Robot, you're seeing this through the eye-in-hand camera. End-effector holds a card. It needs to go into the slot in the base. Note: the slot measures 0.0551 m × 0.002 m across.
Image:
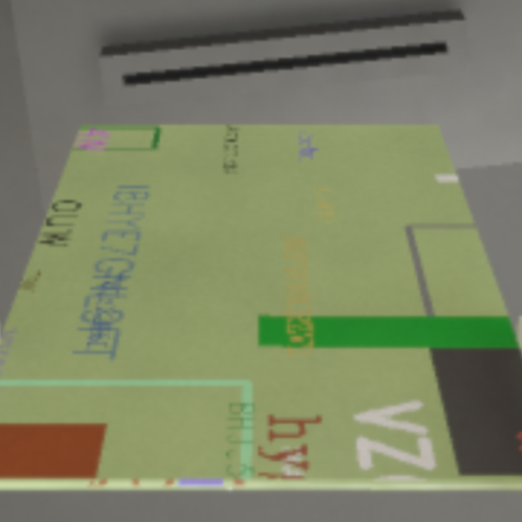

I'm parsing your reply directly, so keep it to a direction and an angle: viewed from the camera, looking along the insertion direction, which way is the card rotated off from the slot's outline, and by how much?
clockwise 6°
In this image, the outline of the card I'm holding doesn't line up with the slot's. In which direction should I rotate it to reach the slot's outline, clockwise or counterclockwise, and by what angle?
Counterclockwise, 6°.
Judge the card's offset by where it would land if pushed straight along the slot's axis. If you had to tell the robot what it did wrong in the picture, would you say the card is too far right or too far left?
I'd say it's too far left.
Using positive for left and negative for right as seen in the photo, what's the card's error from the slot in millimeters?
+4.3 mm
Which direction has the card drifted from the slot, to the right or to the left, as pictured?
It has drifted to the left.
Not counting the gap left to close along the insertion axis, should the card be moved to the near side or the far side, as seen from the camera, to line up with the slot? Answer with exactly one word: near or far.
near
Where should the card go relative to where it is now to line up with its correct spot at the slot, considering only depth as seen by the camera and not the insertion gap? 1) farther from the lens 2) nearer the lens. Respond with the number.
2
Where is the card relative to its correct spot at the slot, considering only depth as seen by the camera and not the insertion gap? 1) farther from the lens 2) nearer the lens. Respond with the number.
1
